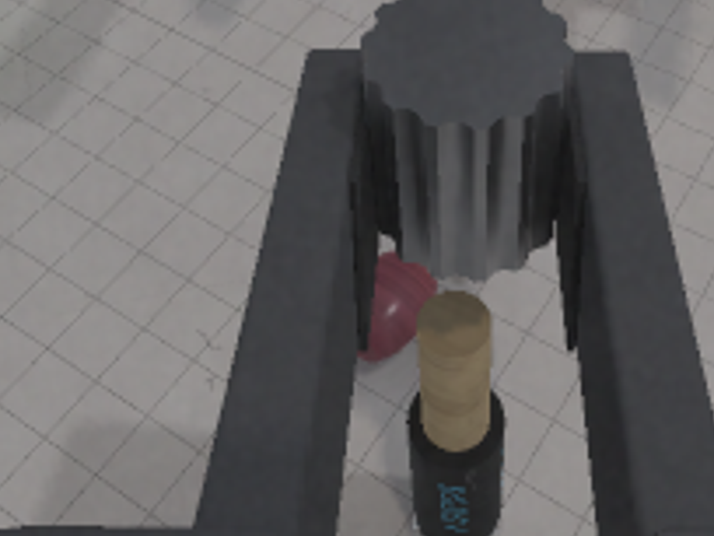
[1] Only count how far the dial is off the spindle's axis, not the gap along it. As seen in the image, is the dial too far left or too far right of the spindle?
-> Too far right
